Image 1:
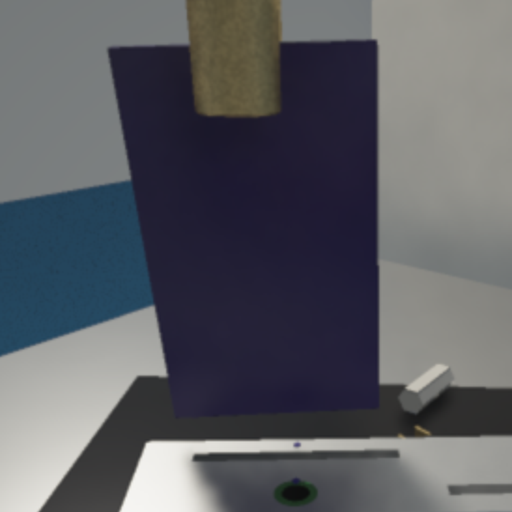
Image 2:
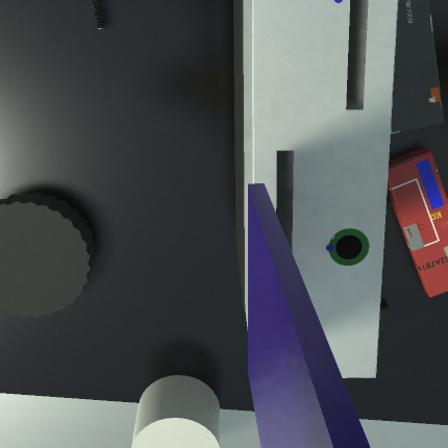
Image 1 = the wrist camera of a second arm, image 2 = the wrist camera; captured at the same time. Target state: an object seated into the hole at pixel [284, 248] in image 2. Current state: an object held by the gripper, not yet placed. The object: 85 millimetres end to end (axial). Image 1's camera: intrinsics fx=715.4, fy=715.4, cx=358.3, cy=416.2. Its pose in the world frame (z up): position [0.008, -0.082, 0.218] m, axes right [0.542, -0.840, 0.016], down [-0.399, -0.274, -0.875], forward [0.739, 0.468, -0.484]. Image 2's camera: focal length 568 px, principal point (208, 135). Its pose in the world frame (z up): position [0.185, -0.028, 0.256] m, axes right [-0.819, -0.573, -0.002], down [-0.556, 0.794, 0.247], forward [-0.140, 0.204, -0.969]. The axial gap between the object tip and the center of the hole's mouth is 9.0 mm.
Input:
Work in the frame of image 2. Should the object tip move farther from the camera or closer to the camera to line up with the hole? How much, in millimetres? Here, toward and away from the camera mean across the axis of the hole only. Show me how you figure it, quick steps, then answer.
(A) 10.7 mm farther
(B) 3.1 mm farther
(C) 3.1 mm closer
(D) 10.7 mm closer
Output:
Image 2: tip at (255, 282), hole at (284, 248)
Image 1: tip at (278, 409), hole at (296, 455)
Let g be the gap along the axis, d the offset away from image 2's camera, and s the offset to the right in image 2
s ≈ -9.0 mm
In image 2 it looks 6.2 mm out along the axis: 0.45 g + 0.89 d + 0.06 s = 6.2
In image 1 it looks 12.0 mm out along the axis: 0.85 g - 0.09 d - 0.52 s = 12.0
Solving: g = 8.9 mm, d = 3.1 mm
So: C
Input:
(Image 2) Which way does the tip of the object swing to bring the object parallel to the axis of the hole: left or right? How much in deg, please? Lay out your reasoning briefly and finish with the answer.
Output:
Tip at (255, 282)
30 mm back along its center line: (275, 363)
If it were straight, that would be at (267, 359)
The difference has a component of 6.7 px right
At about 5.08 px/mm, that's 6.7 / 5.08 = 1.3 mm
Its back end leans asin(1.3 / 30) = 2° that way, so its tip points left
So: 2° right
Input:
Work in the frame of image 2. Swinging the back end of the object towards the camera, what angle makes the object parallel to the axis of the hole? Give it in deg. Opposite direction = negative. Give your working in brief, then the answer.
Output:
If it were straight, the object would be seen about 29° from end-on
It's seen about 32° from end-on
Its back end leans 32 - 29 = 3° farther from the camera, so its tip points closer to the camera
So: 3
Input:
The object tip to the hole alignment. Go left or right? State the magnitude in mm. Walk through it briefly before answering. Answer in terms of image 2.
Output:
Tip at (255, 282), hole at (284, 248)
Gap along the axis ≈ 9.0 mm
Pushed straight in, it lands at (252, 265)
Its miss has a component of 34.3 px left
Scale that way ≈ 3.83 px/mm
Offset = 34.3 / 3.83 = 9.0 mm
So: 9.0 mm right
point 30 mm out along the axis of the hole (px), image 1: (293, 348)
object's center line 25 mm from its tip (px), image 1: (269, 322)
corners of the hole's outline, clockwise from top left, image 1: (193, 452), (398, 449), (400, 457), (191, 461)
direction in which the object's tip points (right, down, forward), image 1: [0.02, 0.85, 0.53]
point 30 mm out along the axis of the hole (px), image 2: (302, 311)
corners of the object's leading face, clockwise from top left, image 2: (247, 183), (263, 182), (262, 371), (247, 372)
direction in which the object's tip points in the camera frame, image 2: [-0.05, -0.28, 0.96]
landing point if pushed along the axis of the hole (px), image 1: (279, 439)
